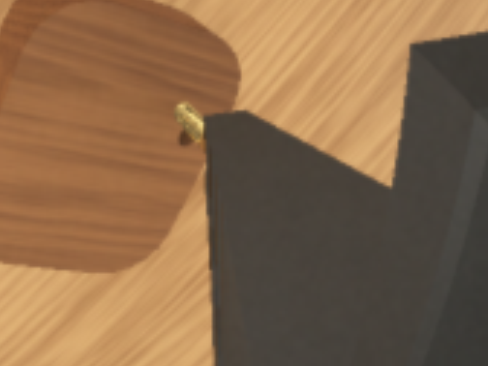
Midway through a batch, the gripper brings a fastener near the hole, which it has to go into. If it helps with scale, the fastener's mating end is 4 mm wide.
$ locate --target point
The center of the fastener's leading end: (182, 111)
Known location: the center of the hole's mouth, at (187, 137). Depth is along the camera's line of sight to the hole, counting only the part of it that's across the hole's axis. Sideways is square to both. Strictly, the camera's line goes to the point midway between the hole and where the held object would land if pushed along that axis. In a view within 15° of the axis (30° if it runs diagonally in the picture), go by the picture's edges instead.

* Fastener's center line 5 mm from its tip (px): (193, 123)
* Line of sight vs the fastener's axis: 37.5°
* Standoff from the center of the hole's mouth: 0.2 mm
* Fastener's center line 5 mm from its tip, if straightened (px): (194, 123)
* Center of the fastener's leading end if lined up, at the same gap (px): (187, 137)
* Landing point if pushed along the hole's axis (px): (181, 111)
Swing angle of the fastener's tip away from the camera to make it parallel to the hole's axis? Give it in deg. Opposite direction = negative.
-2.3
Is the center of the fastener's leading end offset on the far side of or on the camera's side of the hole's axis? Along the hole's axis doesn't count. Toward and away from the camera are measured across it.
Camera's side
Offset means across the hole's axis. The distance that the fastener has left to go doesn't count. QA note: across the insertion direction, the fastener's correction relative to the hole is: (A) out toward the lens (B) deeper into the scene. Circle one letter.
B
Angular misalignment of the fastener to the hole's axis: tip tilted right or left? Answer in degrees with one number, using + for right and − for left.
0.9
